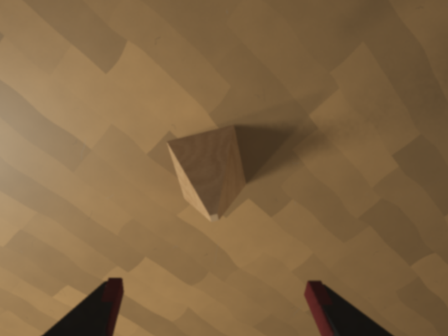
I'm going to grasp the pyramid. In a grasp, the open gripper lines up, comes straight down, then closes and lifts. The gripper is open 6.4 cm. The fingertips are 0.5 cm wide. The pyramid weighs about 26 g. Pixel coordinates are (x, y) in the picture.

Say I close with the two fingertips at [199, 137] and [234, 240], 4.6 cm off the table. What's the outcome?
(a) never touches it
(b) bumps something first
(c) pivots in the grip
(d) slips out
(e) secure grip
e
